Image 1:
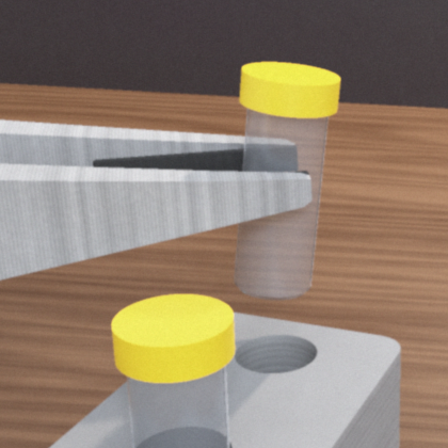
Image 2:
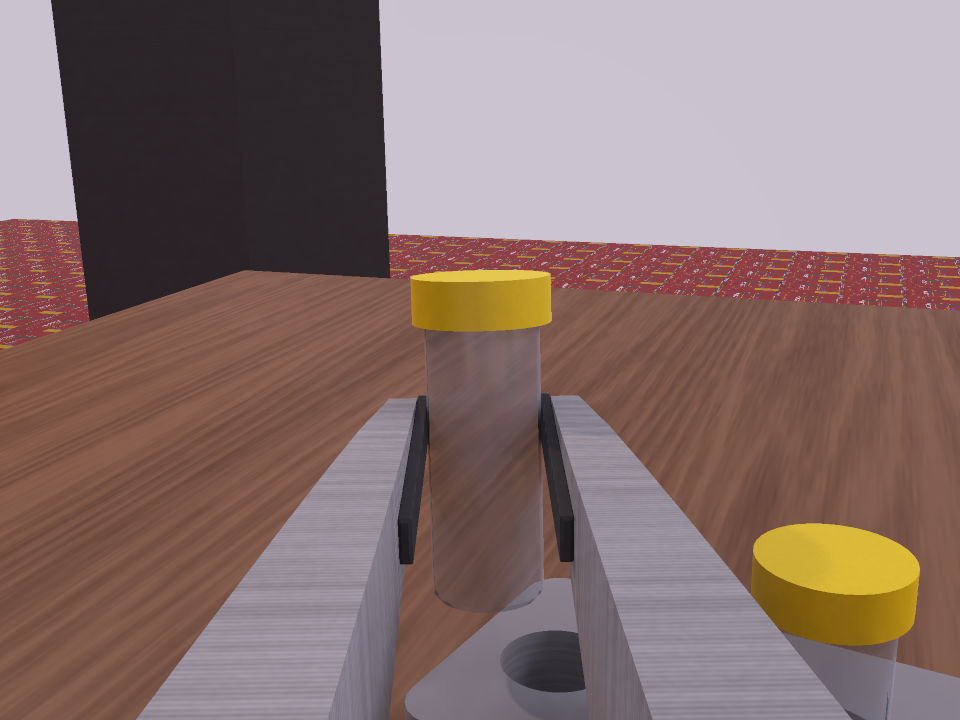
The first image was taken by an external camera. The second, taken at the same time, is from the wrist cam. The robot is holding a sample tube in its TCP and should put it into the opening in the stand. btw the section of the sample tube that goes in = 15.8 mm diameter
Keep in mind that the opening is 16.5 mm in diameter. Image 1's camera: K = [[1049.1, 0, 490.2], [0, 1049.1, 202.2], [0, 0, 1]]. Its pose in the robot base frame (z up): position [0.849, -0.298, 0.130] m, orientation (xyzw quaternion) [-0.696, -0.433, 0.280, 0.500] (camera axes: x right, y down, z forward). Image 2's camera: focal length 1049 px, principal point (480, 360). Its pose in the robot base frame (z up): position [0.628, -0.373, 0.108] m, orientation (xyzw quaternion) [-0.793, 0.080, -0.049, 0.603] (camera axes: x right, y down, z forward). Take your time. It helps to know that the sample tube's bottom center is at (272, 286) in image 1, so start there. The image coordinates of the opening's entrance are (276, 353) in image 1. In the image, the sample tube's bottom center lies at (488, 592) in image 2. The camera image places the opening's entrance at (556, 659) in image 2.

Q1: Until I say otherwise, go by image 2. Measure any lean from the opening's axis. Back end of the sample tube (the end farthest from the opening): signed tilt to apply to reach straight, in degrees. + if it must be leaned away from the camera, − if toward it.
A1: -6°
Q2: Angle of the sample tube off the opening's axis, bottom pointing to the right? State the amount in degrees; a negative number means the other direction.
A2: +1
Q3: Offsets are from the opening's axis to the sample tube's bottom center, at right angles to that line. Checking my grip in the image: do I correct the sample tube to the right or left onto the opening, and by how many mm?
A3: Right, 9.7 mm
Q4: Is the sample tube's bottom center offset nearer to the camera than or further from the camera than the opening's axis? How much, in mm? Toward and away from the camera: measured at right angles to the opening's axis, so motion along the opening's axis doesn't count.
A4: further, 0.2 mm
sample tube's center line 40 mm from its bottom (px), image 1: (289, 99)
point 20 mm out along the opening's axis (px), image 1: (273, 263)
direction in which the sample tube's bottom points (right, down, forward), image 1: [-0.15, 0.94, 0.30]
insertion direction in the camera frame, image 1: [-0.04, 0.94, 0.34]
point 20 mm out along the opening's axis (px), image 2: (557, 532)
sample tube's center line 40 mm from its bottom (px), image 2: (481, 313)
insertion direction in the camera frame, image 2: [0.02, 0.96, 0.27]
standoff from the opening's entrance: 10.6 mm
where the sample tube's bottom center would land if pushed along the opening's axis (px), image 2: (489, 658)
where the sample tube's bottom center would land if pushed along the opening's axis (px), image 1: (273, 331)
